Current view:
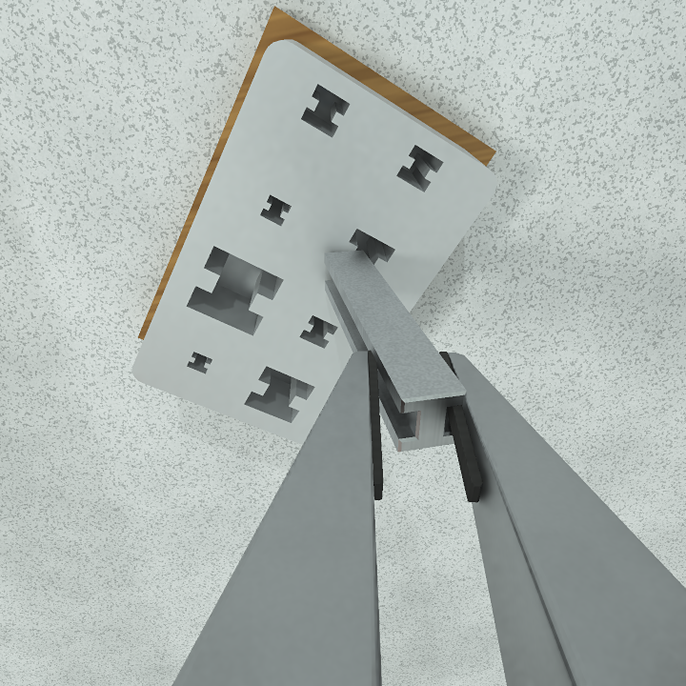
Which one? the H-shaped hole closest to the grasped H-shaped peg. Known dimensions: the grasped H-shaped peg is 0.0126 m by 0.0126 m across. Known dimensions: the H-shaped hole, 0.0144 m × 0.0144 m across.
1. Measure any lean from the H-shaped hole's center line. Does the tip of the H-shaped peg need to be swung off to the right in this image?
Yes.
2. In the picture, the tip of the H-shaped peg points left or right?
left
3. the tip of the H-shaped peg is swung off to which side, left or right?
left
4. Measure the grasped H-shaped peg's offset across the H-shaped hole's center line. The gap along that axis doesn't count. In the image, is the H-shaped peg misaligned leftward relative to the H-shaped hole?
Yes
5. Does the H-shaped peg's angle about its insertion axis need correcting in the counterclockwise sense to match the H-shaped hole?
No.
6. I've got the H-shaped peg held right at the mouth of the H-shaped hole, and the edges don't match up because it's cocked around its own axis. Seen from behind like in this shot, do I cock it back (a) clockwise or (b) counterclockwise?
a
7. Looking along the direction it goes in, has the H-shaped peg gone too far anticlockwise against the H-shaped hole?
Yes
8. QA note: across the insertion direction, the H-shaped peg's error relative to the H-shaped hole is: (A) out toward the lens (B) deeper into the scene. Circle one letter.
B
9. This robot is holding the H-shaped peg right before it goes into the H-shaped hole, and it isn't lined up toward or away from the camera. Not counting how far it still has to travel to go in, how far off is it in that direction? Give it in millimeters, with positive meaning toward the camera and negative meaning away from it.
-2.5 mm
